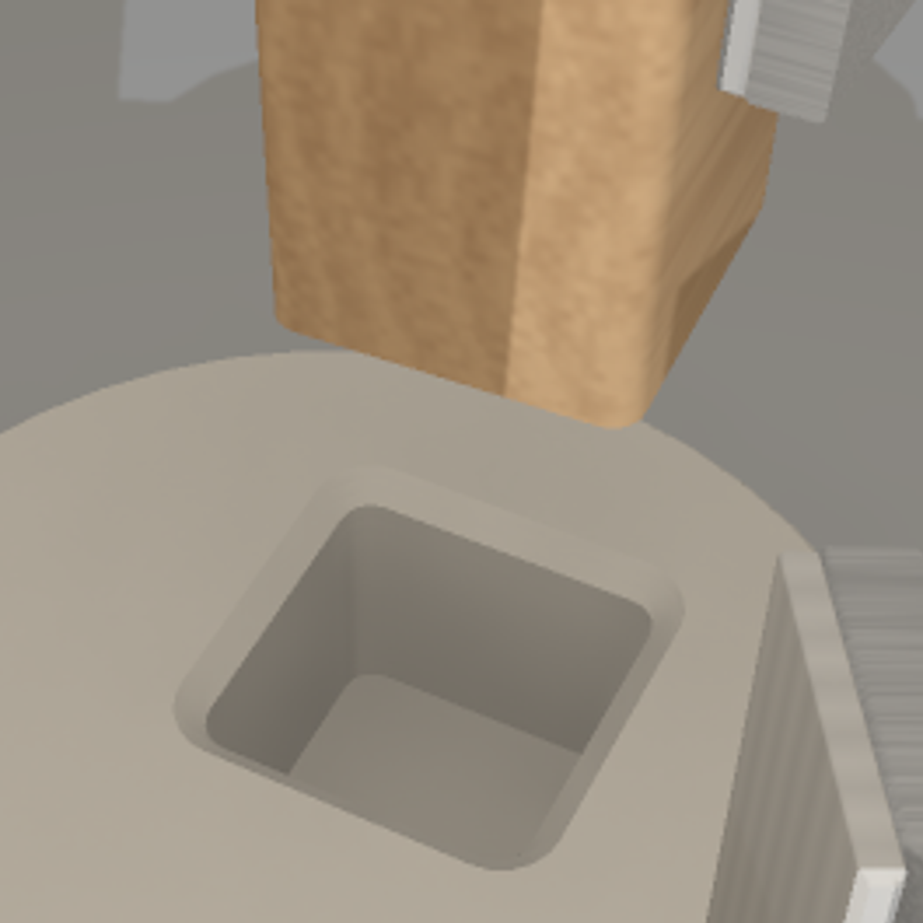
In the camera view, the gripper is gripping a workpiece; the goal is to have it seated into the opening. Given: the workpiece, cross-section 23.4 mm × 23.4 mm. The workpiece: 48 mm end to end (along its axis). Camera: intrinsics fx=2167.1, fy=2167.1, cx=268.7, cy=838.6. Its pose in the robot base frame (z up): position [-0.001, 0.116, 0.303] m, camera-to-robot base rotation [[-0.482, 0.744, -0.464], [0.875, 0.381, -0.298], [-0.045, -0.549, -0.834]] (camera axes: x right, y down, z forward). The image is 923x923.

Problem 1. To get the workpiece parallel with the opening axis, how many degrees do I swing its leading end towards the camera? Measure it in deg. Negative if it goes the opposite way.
-1
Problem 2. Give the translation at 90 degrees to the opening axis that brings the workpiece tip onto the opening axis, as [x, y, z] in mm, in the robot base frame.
[11.8, 0.2, 0.0]
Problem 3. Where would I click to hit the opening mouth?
(431, 654)
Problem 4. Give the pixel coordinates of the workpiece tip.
(521, 263)
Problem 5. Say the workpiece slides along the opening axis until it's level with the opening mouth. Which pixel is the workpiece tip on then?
(503, 535)
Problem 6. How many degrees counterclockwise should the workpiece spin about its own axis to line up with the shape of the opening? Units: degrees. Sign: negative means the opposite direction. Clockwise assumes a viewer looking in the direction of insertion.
-2
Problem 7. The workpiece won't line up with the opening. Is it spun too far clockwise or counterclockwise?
It's spun 2° too far counterclockwise.
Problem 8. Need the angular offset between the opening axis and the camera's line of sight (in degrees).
38°
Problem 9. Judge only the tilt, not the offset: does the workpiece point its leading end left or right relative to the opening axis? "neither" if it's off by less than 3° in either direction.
neither
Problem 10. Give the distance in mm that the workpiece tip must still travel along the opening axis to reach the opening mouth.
25 mm
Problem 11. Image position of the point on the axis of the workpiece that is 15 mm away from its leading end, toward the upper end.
(533, 50)
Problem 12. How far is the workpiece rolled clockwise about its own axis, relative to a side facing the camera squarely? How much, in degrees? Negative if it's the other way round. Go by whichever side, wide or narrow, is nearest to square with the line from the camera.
+21
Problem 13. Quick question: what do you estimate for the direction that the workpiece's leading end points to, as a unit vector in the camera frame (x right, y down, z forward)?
[0.05, 0.57, 0.82]
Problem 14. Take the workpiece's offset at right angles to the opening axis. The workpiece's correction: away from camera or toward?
Toward the camera.
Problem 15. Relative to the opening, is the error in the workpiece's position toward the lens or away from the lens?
Away from the lens
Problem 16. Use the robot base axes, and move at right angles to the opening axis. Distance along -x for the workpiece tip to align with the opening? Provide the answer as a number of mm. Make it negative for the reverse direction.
-12
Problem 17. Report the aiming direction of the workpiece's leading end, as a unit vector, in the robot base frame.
[0.02, 0.02, -1.00]
